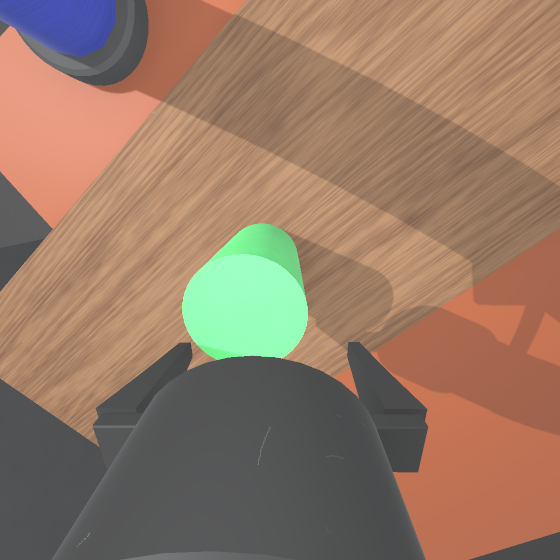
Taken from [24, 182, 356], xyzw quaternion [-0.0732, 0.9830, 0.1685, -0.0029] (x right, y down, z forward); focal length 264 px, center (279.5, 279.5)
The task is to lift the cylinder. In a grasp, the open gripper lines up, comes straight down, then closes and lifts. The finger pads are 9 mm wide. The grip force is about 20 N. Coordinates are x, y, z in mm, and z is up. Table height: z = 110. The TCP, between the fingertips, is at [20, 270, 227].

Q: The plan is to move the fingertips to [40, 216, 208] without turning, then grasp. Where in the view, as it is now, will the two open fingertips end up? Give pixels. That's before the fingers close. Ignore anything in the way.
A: [171, 246] and [327, 244]

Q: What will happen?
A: It slips out as the fingers close.

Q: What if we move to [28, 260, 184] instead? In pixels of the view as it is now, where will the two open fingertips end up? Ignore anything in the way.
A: [201, 301] and [325, 300]

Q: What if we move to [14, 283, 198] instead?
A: [214, 342] and [342, 341]

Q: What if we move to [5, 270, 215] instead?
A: [222, 342] and [368, 342]

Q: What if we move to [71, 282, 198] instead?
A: [130, 330] and [259, 330]

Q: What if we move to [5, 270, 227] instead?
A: [217, 352] and [373, 352]

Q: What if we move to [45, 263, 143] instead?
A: [196, 282] and [299, 281]

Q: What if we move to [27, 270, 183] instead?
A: [202, 313] and [324, 312]

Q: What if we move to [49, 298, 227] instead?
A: [142, 382] and [289, 382]
